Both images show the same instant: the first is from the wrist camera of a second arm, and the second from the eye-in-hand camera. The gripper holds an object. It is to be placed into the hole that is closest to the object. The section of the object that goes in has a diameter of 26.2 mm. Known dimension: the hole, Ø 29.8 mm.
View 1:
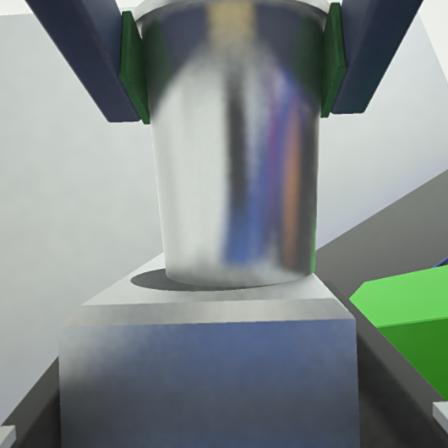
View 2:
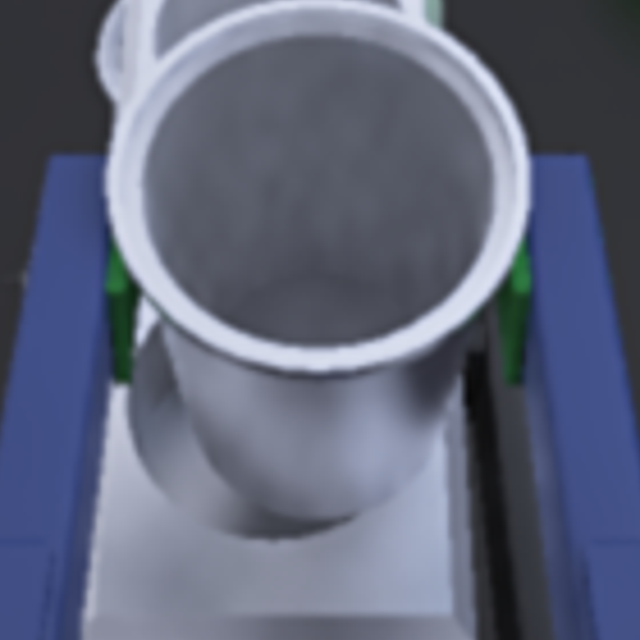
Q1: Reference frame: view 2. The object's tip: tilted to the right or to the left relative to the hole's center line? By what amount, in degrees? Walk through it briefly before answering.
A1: Tip at (318,388)
30 mm back along its center line: (318,248)
If it were straight, that would be at (317,234)
The difference has a component of 0.0 px to the left
At about 11.37 px/mm, that's 0.0 / 11.37 = 0.0 mm
Its rear end leans asin(0.0 / 30) = 0° that way
Answer: 0°
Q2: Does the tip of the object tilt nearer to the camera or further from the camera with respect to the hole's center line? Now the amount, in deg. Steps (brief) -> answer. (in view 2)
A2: If it were straight, the object would be seen about 26° from end-on
It's seen about 23° from end-on
Its rear end leans 26 - 23 = 3° nearer to the camera, so its tip points further from the camera
Answer: 3° further
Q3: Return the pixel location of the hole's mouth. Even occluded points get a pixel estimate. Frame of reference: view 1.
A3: (216,274)
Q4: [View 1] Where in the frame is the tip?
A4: (240,269)
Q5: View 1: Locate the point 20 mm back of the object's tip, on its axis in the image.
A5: (236,157)
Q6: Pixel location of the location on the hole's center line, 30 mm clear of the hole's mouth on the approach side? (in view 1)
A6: (210,106)
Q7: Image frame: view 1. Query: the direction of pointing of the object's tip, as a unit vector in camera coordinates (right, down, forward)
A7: [0.03, 1.00, 0.03]
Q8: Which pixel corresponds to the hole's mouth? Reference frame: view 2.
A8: (274,393)
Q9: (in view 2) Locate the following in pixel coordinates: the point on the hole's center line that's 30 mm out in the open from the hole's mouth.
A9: (268,240)
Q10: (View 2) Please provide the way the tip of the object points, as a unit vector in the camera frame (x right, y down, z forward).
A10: [0.00, 0.64, 0.77]
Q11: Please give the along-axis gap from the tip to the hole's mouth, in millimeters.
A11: 0.7
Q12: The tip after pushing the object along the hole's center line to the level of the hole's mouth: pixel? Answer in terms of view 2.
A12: (318,392)
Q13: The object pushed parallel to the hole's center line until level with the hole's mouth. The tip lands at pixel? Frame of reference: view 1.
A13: (240,273)
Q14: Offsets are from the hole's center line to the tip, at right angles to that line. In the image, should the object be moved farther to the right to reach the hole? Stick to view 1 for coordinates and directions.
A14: No
